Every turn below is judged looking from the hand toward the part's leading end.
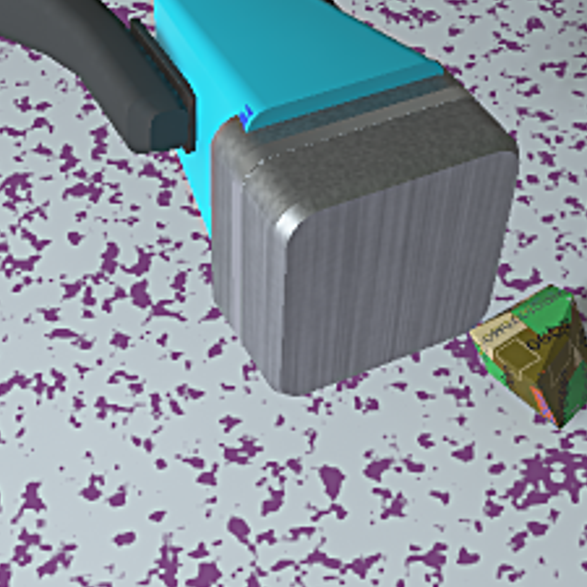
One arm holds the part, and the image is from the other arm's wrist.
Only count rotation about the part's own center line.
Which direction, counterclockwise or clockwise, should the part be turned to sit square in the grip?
counterclockwise
